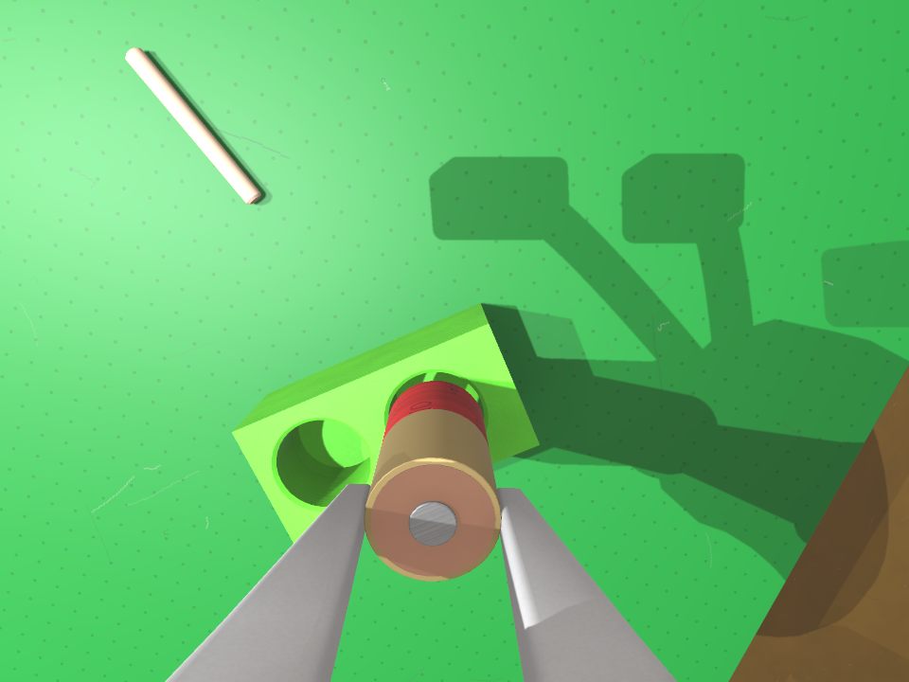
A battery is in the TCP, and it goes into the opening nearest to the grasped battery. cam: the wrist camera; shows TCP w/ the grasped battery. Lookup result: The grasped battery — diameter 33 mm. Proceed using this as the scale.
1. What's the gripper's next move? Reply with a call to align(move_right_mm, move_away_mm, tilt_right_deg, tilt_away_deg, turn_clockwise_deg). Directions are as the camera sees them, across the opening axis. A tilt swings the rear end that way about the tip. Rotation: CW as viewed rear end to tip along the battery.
align(0.0, 0.3, 0, 0, 0)
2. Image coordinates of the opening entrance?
(436, 419)
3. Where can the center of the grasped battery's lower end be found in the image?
(435, 426)
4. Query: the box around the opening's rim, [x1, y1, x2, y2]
[388, 373, 484, 463]
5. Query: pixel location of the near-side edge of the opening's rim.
(437, 373)
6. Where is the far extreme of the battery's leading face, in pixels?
(434, 470)
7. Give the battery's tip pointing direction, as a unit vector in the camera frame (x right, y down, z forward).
[-0.01, -0.23, 0.97]
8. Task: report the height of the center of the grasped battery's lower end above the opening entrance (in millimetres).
7.2
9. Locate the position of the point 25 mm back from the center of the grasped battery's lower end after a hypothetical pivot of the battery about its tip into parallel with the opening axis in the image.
(434, 457)
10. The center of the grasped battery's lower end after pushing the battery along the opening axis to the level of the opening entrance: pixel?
(436, 418)
